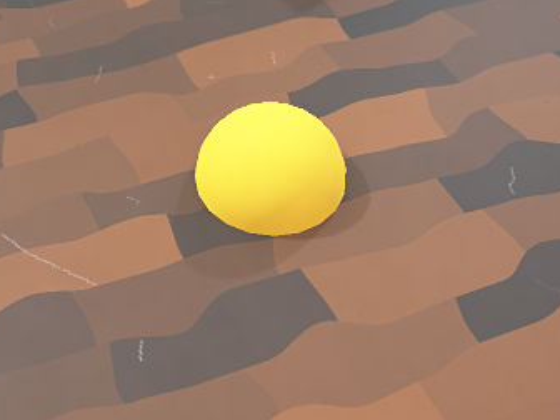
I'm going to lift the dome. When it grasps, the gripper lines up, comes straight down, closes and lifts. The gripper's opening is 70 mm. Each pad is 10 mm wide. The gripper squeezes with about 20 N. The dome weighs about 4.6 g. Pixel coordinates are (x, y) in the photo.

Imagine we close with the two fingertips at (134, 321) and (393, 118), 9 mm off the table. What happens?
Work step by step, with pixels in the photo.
Way in: clear.
The fingers overlap it by 5 mm from their tips.
They meet a corner or a slope.
That's too steep for friction to hold.
Answer: It slips out as the fingers close.
